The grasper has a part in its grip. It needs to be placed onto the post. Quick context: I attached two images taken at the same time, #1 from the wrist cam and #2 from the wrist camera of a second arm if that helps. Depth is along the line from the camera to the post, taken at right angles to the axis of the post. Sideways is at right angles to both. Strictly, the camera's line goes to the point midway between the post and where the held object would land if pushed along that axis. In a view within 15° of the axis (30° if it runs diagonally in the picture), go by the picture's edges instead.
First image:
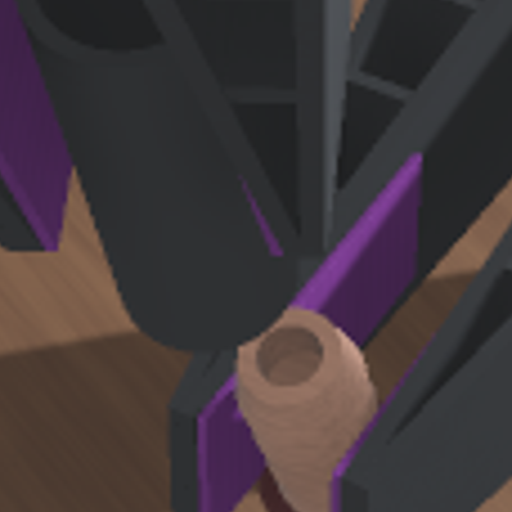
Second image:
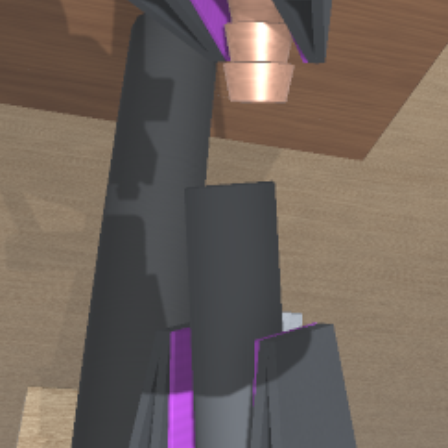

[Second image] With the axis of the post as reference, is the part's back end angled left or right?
right

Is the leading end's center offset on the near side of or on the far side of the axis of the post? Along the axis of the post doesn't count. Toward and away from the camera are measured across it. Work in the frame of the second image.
far side

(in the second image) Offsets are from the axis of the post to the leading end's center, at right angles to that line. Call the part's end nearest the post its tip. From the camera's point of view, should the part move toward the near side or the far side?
Toward the near side.

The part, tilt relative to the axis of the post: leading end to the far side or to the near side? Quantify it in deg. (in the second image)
far side, 2.9 degrees

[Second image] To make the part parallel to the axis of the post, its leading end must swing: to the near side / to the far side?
near side

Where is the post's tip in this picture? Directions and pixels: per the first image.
[289, 355]

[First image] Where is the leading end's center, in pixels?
[208, 272]

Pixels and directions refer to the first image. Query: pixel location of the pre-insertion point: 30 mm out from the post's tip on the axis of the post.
[206, 165]

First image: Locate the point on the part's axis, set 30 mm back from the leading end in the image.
[150, 58]

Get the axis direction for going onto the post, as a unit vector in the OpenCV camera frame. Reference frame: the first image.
[0.03, 0.45, 0.89]

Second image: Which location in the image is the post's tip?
[258, 101]

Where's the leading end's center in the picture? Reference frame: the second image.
[230, 184]

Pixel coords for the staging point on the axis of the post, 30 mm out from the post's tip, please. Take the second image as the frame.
[253, 314]

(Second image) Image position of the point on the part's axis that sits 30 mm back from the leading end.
[240, 398]

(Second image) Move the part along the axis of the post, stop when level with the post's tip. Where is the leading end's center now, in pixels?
[232, 101]

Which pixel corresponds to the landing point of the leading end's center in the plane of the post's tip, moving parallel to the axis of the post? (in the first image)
[241, 340]
